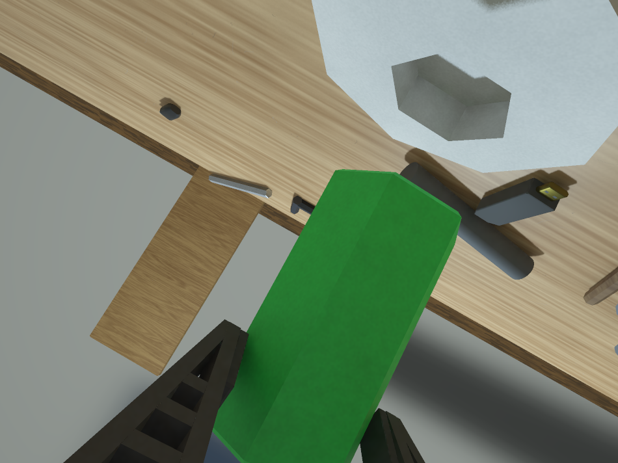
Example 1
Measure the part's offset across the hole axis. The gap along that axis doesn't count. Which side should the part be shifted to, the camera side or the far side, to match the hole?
The far side, 9.7 mm.
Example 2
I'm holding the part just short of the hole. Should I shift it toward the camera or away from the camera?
I should shift it away from the camera.
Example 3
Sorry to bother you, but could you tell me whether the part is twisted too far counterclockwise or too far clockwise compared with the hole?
Clockwise
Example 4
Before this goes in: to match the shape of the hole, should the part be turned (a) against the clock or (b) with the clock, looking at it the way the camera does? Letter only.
a
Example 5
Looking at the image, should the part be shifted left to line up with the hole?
Yes
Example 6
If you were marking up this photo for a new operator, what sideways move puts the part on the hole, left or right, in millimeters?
Left, 1.4 mm
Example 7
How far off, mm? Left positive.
-1.4 mm
